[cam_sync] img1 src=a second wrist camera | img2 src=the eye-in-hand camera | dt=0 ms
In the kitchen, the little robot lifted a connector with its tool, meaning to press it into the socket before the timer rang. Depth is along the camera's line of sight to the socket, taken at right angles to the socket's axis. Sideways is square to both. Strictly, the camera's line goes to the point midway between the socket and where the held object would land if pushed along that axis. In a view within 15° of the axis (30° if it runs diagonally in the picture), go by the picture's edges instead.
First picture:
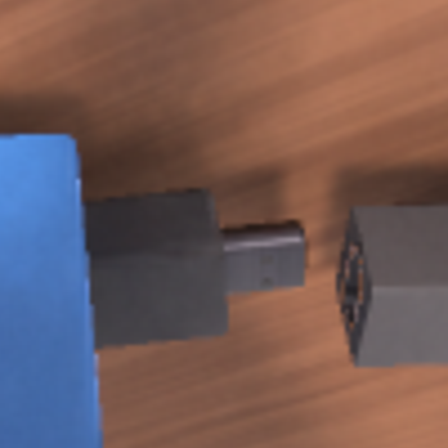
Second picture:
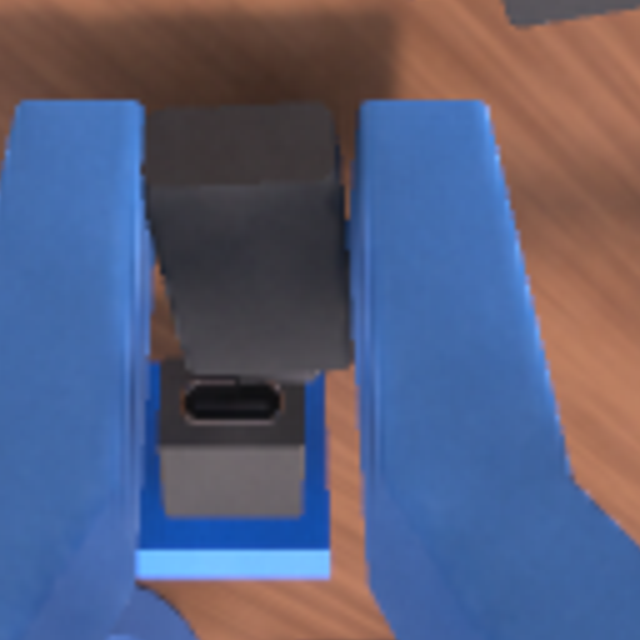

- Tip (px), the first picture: [302, 253]
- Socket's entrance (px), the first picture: [352, 286]
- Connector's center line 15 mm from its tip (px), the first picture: [126, 272]
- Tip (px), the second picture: [275, 369]
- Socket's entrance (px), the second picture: [231, 401]
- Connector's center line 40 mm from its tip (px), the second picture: [237, 144]
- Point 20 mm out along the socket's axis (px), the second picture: [229, 293]
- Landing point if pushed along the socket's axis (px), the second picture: [275, 391]
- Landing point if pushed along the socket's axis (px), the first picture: [356, 252]

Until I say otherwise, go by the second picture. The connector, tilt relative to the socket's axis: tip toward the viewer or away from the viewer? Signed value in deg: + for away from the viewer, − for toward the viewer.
3.0

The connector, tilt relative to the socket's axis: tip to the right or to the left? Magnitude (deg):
Right, 4.4°

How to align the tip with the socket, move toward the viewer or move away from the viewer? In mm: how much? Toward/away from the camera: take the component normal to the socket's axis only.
Toward, 0.9 mm

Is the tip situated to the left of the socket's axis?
No

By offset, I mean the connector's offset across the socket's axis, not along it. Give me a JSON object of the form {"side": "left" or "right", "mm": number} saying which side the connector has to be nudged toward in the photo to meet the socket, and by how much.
{"side": "left", "mm": 4.0}
